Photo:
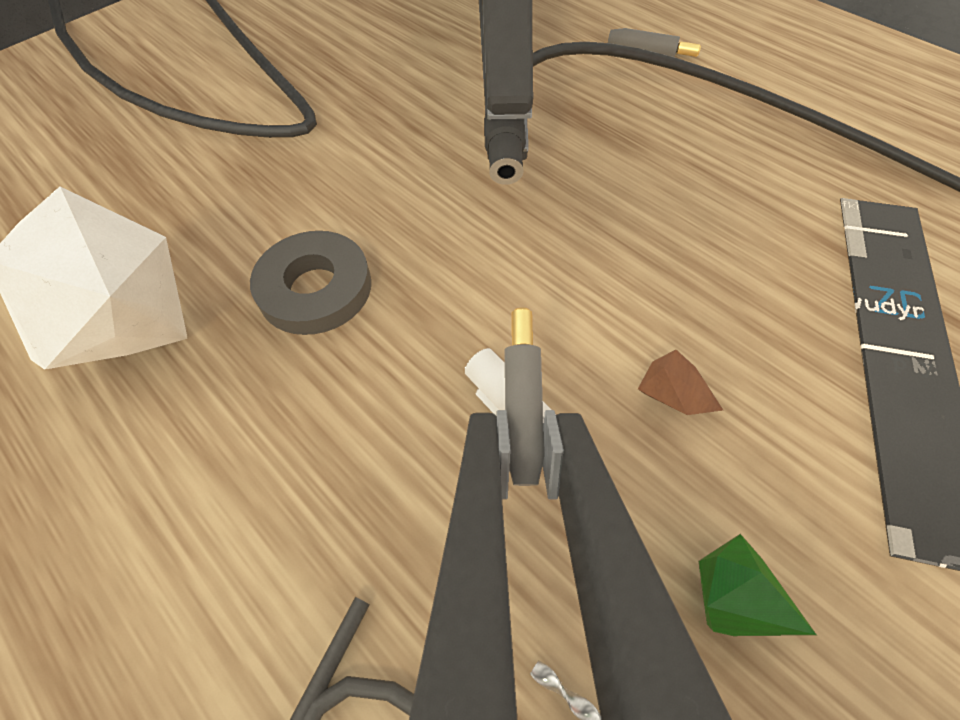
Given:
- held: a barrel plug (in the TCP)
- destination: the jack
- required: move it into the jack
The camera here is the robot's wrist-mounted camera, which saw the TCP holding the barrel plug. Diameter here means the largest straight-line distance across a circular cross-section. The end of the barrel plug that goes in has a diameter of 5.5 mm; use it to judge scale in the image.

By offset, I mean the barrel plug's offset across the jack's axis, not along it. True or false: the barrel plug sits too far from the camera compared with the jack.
False

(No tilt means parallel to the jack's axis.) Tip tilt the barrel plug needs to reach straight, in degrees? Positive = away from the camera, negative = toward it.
+12°

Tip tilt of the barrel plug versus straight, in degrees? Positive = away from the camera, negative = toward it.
-12°

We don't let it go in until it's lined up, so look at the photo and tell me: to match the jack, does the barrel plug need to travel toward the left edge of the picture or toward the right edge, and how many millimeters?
Toward the left edge, 2.5 mm

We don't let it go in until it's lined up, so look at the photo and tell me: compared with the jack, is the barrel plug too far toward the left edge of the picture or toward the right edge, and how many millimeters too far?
Toward the right edge, 2.5 mm
